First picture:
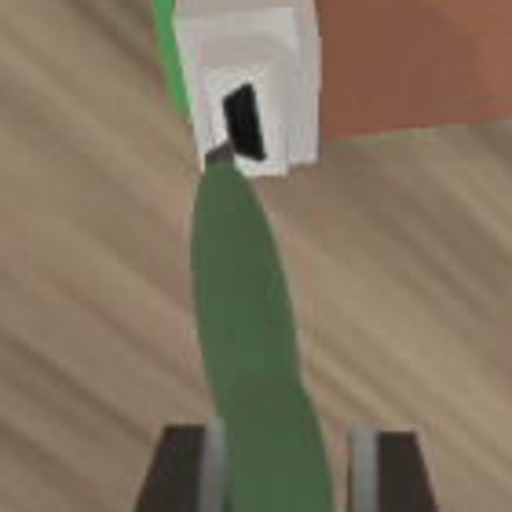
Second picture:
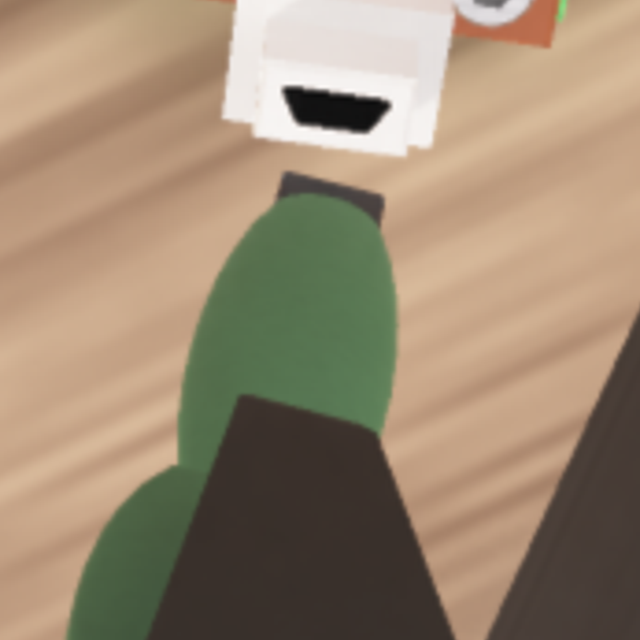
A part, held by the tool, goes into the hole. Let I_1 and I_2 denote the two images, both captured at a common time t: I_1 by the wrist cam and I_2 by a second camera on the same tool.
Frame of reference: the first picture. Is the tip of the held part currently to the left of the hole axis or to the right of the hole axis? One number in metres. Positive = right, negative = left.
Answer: -0.0013
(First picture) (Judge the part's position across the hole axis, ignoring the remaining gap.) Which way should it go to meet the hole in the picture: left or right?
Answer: Right
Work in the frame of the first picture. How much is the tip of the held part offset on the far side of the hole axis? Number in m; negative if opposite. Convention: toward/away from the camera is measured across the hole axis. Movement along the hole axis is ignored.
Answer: +0.0005
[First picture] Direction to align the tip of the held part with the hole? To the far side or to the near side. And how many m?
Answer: 0.0005 m to the near side
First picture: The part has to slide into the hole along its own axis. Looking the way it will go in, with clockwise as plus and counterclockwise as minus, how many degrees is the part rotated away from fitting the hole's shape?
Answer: +5°
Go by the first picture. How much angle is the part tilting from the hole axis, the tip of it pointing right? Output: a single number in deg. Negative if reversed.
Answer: -6
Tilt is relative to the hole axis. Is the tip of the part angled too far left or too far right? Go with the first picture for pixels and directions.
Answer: Too far left
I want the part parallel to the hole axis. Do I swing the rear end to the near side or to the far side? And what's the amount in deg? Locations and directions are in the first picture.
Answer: 7° to the far side
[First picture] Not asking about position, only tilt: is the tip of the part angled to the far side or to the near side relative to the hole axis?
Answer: far side
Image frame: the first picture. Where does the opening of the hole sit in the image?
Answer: (243, 124)
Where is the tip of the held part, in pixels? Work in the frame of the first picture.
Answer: (220, 178)
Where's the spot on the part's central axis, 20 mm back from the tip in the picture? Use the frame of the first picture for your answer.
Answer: (239, 292)
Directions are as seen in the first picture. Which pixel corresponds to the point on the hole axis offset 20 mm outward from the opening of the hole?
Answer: (230, 251)
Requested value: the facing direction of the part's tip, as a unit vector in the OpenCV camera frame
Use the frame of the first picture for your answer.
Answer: [-0.16, -0.48, 0.86]
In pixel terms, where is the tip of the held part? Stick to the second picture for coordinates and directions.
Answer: (331, 197)
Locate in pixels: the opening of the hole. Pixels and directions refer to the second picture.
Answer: (334, 111)
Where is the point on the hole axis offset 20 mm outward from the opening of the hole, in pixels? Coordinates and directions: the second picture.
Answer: (326, 279)
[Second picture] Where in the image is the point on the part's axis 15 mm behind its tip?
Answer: (307, 298)
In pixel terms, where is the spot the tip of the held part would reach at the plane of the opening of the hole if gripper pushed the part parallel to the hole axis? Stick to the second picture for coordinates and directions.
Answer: (334, 130)
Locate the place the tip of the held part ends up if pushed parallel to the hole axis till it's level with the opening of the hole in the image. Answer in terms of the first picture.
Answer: (226, 128)
